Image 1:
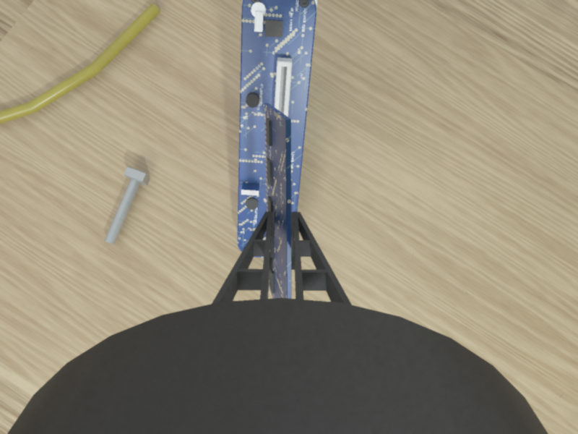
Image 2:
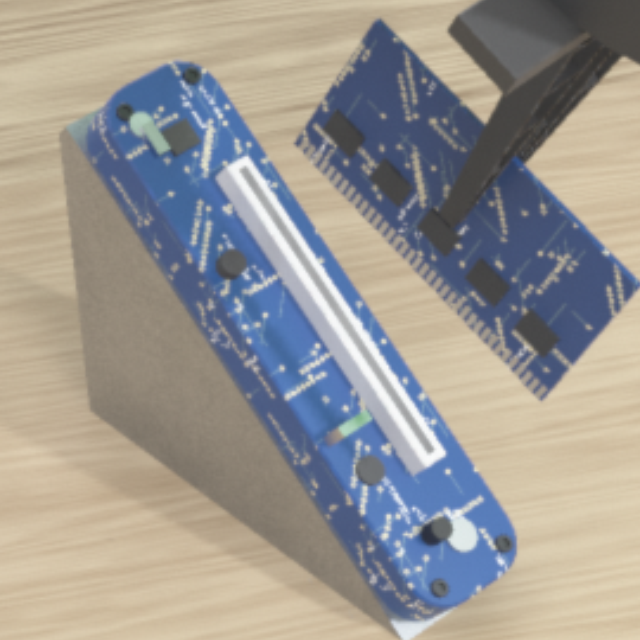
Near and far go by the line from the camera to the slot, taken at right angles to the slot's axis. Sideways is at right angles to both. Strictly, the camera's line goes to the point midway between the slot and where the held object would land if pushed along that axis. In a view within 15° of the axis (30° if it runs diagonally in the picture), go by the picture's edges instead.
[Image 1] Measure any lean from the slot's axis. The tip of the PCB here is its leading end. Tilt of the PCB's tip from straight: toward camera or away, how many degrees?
Away, 12°
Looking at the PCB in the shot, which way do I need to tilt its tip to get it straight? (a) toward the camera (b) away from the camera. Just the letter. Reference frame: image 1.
a
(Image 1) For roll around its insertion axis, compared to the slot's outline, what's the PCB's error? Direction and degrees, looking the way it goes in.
Counterclockwise 3°
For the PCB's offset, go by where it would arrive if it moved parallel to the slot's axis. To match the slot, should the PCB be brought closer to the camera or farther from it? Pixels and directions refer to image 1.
Closer
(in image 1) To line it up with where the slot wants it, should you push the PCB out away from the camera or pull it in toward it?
Pull in
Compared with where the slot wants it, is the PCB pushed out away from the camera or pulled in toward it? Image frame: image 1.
Pushed out
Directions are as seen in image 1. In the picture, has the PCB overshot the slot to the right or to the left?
It has overshot to the left.
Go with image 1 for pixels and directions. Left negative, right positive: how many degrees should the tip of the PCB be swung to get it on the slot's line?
10°
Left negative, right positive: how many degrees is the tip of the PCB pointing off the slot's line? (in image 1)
-10°
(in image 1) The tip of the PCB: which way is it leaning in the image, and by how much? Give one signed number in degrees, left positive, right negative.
10°
